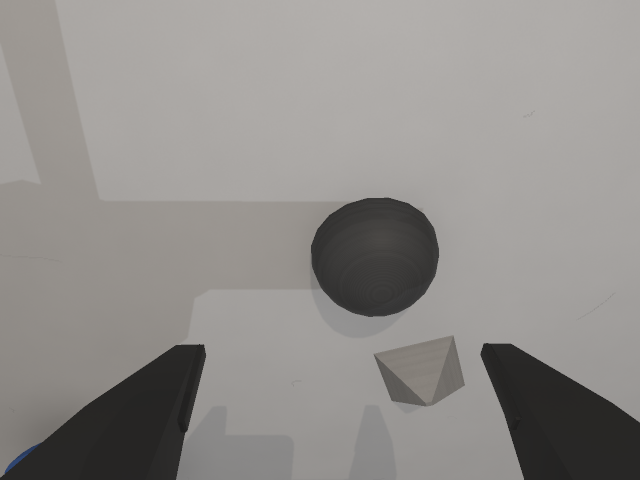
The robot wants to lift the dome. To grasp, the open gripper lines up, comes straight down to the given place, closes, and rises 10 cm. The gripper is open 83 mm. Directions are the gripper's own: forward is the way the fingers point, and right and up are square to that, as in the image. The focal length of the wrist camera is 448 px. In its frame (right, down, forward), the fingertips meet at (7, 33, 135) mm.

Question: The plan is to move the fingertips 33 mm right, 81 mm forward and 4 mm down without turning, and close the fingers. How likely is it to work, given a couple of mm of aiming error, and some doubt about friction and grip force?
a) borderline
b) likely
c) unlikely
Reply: c

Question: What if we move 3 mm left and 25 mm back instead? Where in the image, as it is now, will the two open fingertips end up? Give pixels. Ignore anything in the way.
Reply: (172, 425) and (498, 423)

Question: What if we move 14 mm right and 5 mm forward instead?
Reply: (254, 336) and (521, 335)

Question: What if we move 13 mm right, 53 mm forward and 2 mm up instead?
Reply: (264, 243) and (473, 244)

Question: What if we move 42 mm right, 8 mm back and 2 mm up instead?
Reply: (348, 365) and (637, 363)

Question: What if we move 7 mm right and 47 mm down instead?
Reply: (243, 438) and (473, 437)

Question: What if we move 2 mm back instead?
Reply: (204, 354) and (483, 353)

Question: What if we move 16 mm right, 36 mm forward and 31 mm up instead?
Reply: (262, 198) and (514, 199)

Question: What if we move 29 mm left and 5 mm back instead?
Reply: (101, 363) and (388, 361)
